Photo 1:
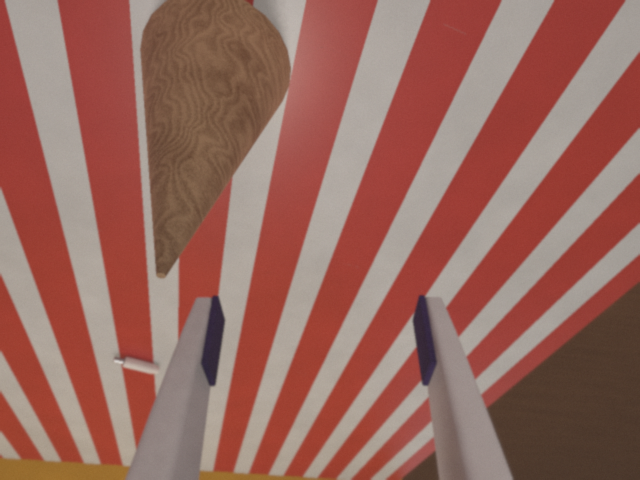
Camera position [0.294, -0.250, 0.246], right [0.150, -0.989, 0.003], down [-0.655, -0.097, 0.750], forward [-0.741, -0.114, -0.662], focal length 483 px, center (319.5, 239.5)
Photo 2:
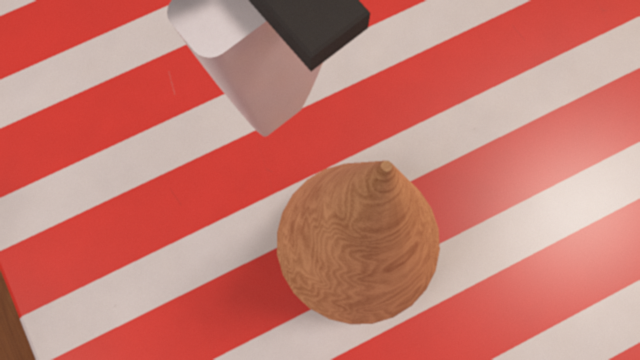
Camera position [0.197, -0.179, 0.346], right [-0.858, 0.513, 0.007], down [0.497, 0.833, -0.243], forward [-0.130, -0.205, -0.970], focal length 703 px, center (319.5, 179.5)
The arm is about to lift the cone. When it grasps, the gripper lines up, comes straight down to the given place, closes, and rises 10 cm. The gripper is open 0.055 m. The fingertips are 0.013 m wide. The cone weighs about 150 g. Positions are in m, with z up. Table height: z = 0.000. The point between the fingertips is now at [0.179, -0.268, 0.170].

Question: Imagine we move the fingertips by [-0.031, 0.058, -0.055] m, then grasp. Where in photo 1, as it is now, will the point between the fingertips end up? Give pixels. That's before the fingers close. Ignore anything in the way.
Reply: [162, 220]

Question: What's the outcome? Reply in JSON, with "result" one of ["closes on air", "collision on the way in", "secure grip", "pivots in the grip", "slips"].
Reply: {"result": "secure grip"}

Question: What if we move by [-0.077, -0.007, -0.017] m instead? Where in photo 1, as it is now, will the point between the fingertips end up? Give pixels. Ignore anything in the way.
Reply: [307, 375]

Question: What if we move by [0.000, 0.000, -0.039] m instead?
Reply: [318, 210]

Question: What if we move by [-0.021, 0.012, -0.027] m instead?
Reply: [277, 272]

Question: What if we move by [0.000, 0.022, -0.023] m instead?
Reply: [249, 238]

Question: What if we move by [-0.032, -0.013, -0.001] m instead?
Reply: [343, 360]

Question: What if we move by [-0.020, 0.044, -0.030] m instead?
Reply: [184, 257]

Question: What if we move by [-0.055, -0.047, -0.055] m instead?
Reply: [402, 280]
